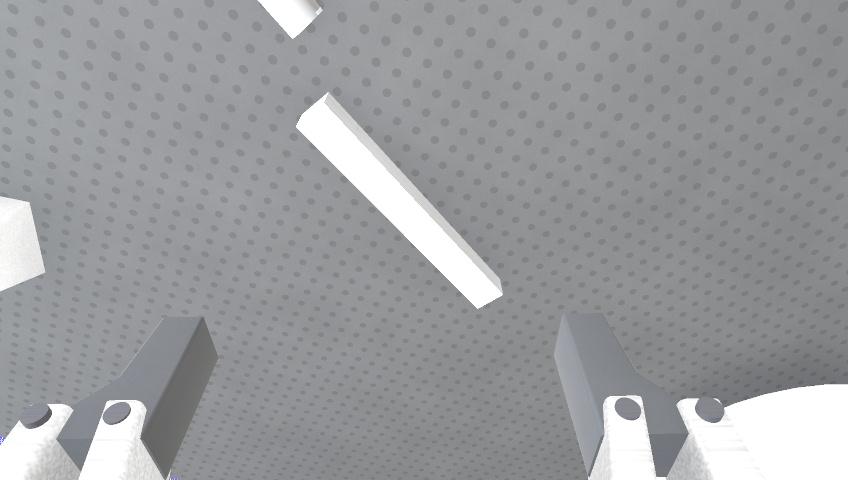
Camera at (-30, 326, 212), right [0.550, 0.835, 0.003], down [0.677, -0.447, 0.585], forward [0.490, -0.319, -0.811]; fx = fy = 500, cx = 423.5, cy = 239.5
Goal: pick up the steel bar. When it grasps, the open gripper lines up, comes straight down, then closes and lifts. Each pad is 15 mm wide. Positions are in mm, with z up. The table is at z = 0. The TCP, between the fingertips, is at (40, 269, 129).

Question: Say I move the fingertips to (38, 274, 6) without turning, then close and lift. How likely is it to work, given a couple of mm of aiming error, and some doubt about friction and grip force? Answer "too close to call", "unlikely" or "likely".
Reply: unlikely
